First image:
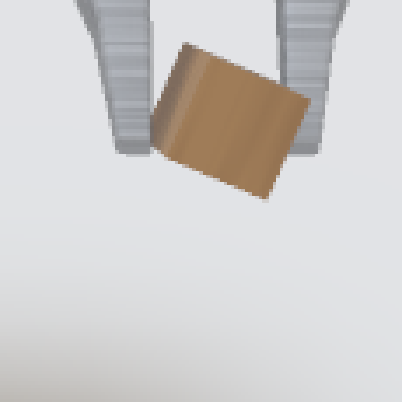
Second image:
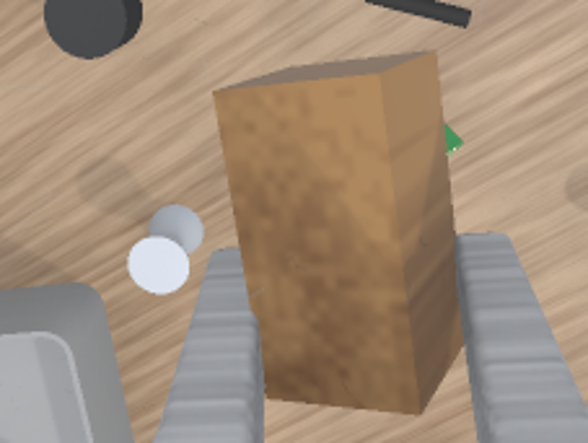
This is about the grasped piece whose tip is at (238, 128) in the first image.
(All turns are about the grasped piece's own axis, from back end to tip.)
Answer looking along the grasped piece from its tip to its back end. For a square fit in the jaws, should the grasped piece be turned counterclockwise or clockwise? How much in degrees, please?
counterclockwise, 22.9°
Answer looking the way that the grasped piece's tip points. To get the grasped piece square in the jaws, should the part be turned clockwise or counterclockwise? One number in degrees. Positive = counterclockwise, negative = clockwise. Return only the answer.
-22.9
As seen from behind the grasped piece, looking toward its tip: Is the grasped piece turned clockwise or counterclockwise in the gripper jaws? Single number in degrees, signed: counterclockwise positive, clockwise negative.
22.9
